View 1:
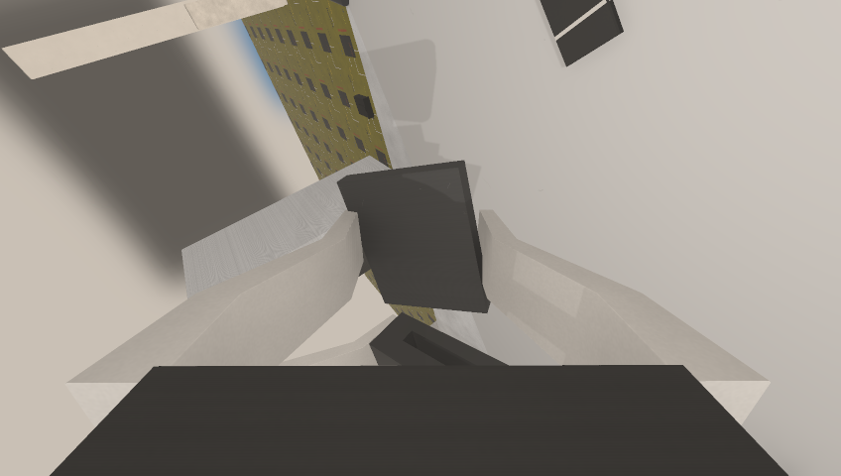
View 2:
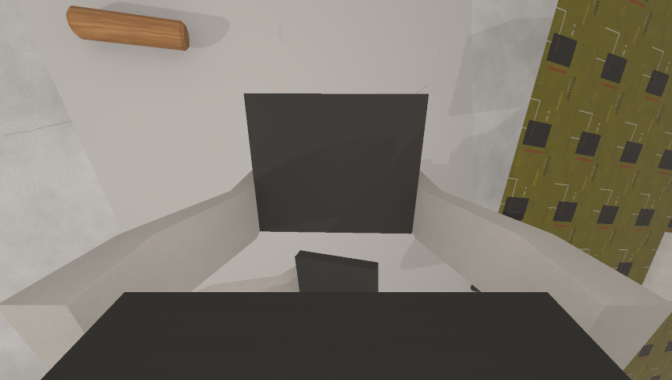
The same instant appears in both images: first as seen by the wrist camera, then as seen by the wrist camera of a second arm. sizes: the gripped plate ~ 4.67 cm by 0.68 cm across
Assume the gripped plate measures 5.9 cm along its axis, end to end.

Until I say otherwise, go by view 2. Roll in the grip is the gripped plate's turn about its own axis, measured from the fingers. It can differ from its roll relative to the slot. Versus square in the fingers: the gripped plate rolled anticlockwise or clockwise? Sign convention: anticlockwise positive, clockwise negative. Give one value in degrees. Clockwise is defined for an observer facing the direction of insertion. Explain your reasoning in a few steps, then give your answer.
Across its leading end, its midline runs from (297, 253) to (377, 266)
Square in the fingers, that would run from (307, 245) to (370, 276)
So it's rolled about 23° clockwise
Answer: -23

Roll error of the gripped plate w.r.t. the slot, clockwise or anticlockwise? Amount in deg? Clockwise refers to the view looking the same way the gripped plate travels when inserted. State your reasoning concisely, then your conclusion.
Across its leading end, its midline runs from (297, 253) to (377, 266)
Matched to the slot, that would run from (293, 260) to (377, 257)
So it's rolled about 18° anticlockwise
Answer: anticlockwise, 18°

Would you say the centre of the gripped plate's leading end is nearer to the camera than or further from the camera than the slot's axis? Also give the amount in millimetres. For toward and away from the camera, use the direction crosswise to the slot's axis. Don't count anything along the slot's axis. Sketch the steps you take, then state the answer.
View 2: leading end at (335, 259), slot at (328, 219)
View 1: leading end at (434, 302), slot at (444, 356)
Let g be the gap along the axis, d the offset away from view 2's camera, and s the offset to the right in view 2
s ≈ 3.6 mm
In view 2 it looks 22.2 mm out along the axis: 0.89 g - 0.45 d + 0.01 s = 22.2
In view 1 it looks 21.5 mm out along the axis: 0.62 g + 0.5 d + 0.61 s = 21.5
Solving: g = 27.3 mm, d = 4.7 mm
Answer: further, 4.7 mm

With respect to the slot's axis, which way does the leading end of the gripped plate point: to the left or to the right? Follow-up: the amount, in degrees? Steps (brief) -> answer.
Leading end at (335, 259)
20 mm back along its center line: (337, 288)
If it were straight, that would be at (335, 288)
The difference has a component of 2.2 px to the right
At about 1.72 px/mm, that's 2.2 / 1.72 = 1.3 mm
Its back end leans asin(1.3 / 20) = 4° that way, so its leading end points to the left
Answer: left, 4°
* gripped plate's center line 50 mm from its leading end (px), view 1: (402, 195)
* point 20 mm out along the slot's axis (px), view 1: (436, 325)
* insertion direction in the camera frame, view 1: [0.20, 0.83, 0.51]
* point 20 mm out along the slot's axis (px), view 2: (328, 253)
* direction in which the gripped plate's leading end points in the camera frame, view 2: [-0.06, -0.94, -0.35]
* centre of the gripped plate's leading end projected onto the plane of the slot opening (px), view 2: (335, 214)
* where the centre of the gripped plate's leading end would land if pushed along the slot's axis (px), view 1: (445, 345)

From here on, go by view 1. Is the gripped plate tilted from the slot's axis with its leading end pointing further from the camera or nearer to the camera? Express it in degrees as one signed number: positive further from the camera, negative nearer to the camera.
-3

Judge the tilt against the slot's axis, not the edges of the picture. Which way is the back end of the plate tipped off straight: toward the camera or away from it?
The back end is tipped away from the camera.

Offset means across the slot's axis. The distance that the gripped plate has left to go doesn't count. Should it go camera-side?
Yes.

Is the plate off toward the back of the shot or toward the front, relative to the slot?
Toward the back
